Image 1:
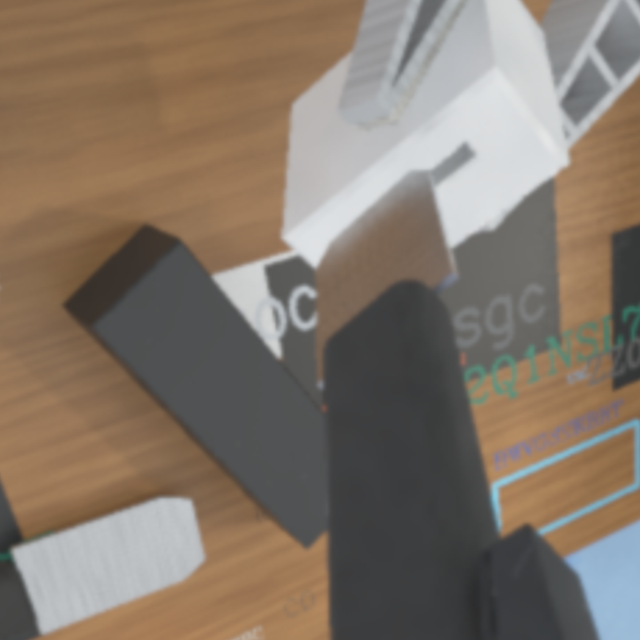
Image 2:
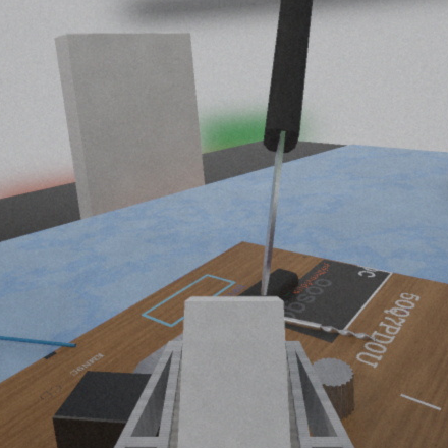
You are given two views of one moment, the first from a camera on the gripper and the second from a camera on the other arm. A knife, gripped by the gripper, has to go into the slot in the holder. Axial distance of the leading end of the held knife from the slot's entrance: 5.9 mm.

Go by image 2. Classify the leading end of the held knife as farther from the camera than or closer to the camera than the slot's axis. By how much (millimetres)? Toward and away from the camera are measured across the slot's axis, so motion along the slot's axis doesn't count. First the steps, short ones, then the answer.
Image 2: tip at (263, 295), slot at (243, 312)
Image 1: tip at (370, 208), slot at (410, 198)
Let g be the gap along the axis, d the offset away from image 2's camera, and s the offset to the right in image 2
s ≈ 6.3 mm
In image 2 it looks 5.2 mm out along the axis: 0.99 g - 0.14 d = 5.2
In image 1 it looks -7.7 mm across the axis (right is positive): -0.82 d - 0.57 s = -7.7
Solving: g = 6.0 mm, d = 5.0 mm
=> 5.0 mm farther

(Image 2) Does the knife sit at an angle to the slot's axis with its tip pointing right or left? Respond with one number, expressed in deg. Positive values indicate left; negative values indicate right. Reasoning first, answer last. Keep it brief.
Tip at (263, 295)
50 mm back along its center line: (279, 148)
If it were straight, that would be at (259, 156)
The difference has a component of 19.7 px right
At about 2.77 px/mm, that's 19.7 / 2.77 = 7.1 mm
Its back end leans asin(7.1 / 50) = 8° that way, so its tip points left
=> +8

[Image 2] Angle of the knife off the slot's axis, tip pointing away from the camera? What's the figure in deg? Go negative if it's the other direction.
+10
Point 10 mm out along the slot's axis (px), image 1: (411, 228)
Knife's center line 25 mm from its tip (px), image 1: (376, 262)
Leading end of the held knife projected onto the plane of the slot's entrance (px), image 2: (263, 315)
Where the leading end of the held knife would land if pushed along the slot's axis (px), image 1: (370, 190)
